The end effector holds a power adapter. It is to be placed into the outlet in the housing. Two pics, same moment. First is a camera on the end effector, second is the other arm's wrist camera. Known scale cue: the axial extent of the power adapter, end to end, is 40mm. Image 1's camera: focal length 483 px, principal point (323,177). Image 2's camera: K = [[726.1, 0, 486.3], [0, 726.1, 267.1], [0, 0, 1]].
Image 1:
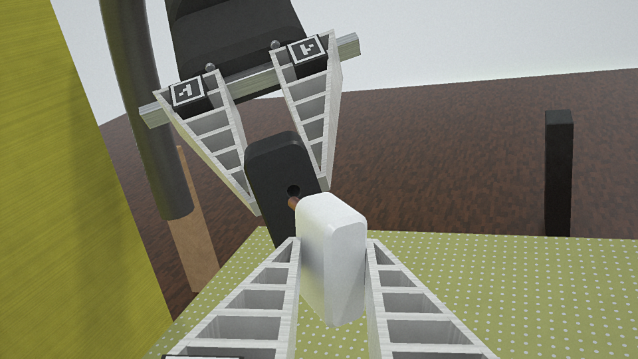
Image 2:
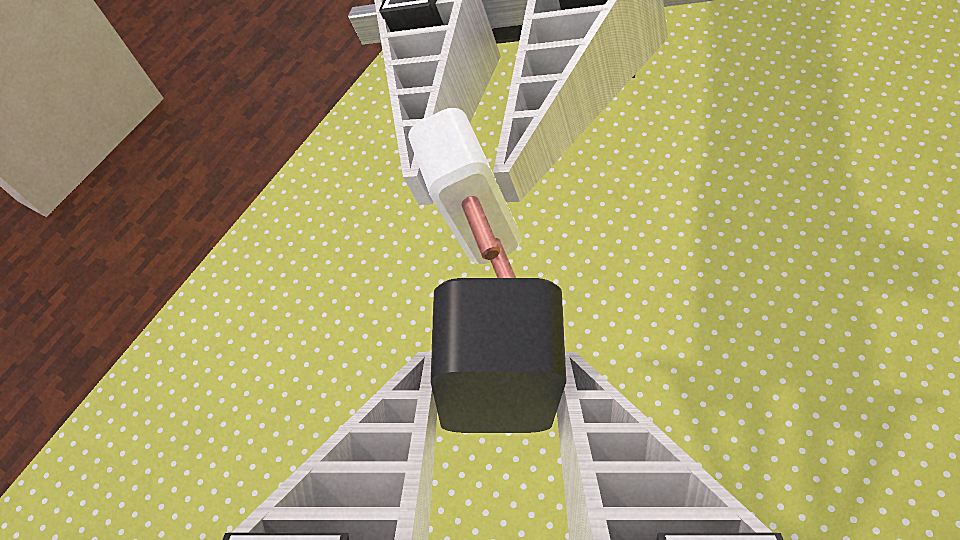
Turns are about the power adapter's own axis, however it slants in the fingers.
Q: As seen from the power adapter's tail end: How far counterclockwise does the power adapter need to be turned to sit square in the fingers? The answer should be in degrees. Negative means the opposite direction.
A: -2
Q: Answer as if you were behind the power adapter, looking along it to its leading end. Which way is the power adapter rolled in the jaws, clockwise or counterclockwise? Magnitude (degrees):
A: counterclockwise, 2°
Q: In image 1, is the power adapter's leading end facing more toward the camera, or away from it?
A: away
